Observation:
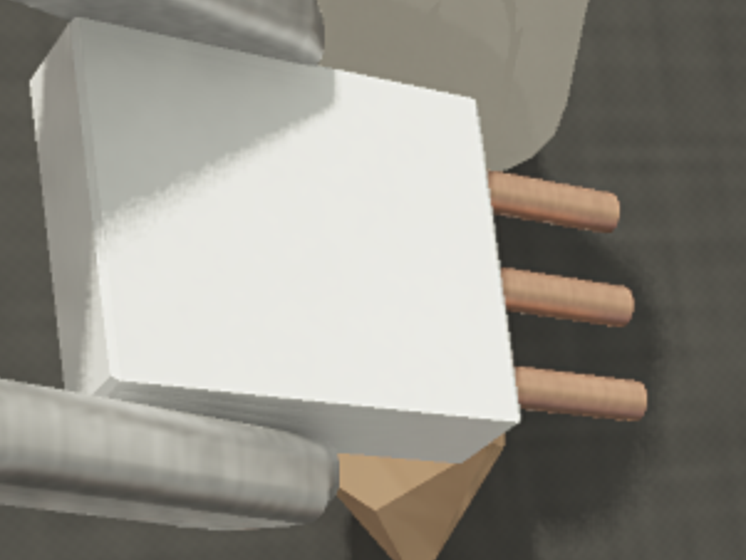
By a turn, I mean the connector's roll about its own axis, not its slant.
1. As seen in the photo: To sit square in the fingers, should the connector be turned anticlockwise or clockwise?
clockwise
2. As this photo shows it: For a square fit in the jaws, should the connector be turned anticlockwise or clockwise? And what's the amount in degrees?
clockwise, 12°
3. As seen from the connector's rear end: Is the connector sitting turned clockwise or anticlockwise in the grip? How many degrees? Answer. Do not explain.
anticlockwise, 12°
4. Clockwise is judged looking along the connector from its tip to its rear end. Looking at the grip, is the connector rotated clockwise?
yes
